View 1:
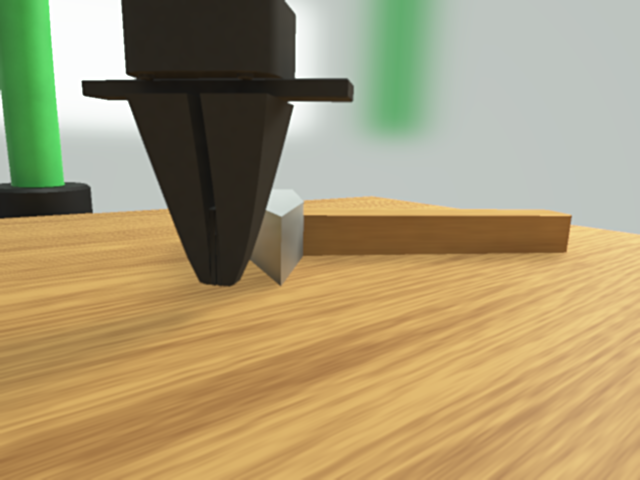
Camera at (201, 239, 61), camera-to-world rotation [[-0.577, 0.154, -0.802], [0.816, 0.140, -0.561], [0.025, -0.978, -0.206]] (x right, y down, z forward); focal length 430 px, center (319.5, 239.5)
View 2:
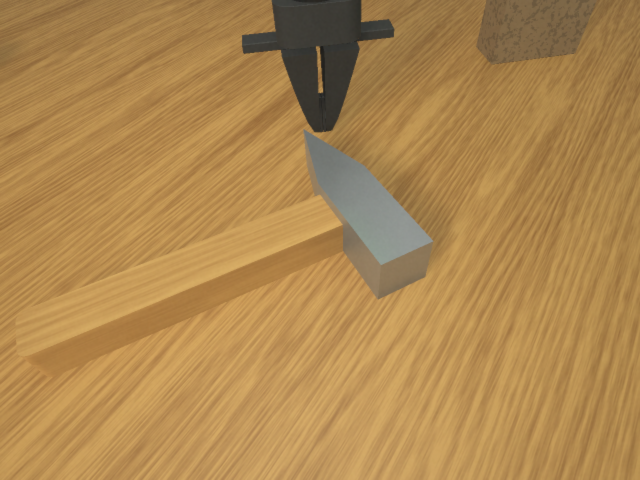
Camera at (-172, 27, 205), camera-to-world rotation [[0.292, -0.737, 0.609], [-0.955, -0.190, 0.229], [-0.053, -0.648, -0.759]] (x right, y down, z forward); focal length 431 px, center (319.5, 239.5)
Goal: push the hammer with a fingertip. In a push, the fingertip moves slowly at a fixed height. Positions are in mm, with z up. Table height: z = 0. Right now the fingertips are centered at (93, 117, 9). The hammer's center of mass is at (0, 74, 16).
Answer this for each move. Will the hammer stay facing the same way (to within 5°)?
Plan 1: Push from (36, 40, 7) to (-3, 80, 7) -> Yes
